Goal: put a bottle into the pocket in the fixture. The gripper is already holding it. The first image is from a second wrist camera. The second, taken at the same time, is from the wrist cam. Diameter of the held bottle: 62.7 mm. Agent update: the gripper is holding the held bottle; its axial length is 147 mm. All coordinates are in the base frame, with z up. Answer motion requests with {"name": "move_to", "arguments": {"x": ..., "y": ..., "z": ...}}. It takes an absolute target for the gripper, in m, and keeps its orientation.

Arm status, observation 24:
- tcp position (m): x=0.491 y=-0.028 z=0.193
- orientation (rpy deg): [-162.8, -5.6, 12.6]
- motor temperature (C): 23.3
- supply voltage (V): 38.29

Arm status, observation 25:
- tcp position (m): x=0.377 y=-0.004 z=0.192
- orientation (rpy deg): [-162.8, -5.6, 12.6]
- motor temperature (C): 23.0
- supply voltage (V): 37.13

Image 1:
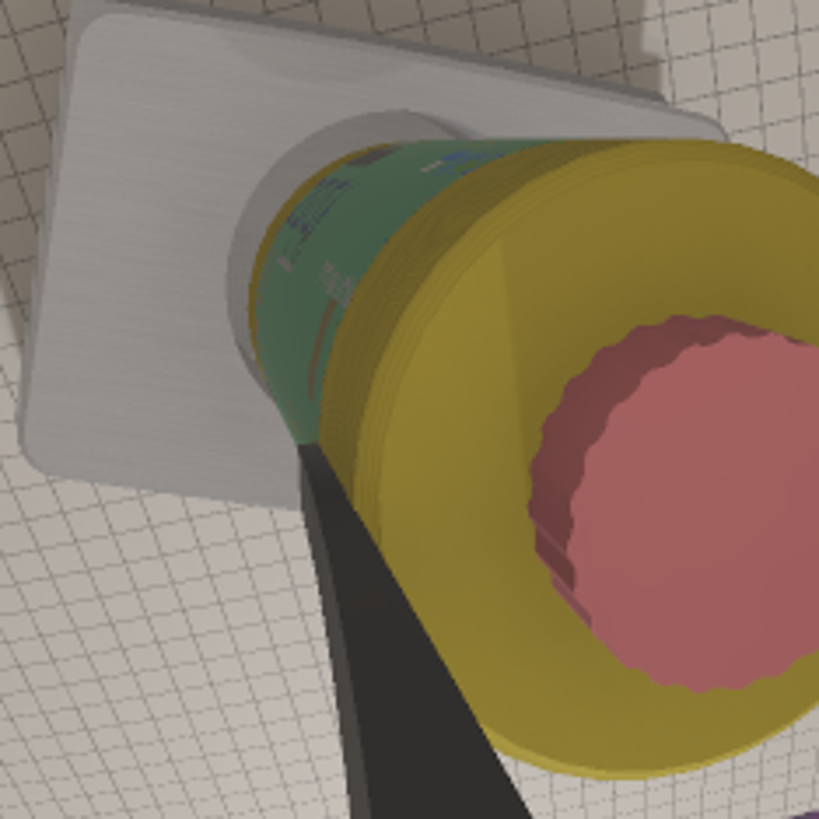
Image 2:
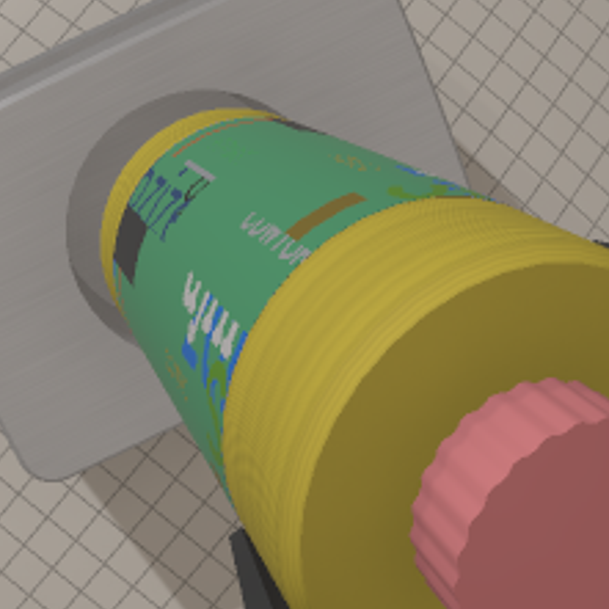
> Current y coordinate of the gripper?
-0.004 m
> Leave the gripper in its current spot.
{"name": "move_to", "arguments": {"x": 0.377, "y": -0.004, "z": 0.192}}
